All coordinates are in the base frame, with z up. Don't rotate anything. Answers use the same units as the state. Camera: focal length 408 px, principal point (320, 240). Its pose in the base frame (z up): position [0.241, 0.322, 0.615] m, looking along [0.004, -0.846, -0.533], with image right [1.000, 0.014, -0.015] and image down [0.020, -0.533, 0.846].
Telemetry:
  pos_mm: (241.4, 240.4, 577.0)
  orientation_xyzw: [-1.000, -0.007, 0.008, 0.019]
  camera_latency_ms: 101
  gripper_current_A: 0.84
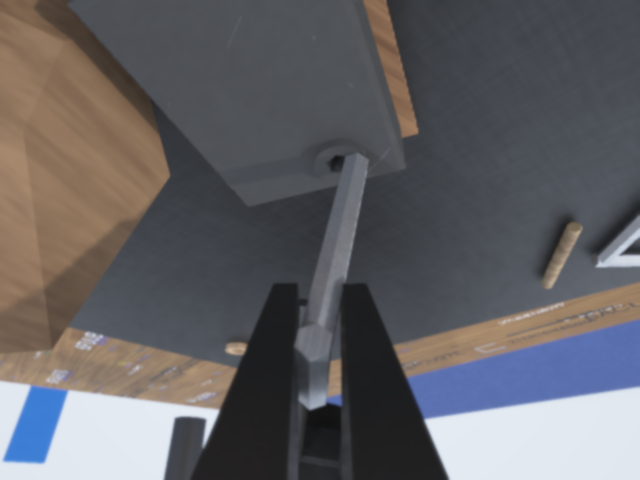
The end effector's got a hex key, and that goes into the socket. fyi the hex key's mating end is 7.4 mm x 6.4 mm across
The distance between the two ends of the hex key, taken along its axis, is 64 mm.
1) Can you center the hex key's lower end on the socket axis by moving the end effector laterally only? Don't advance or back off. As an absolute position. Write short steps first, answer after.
Now at (241.4, 240.4, 577.0)
Move by (-4.5, -2.4, 0.0)
x: 241.4 - 4.5 = 236.9
y: 240.4 - 2.4 = 238.0
z: 577.0 + 0.0 = 577.0
Answer: (236.9, 238.0, 577.0)

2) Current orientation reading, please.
[-1.000, -0.007, 0.008, 0.019]
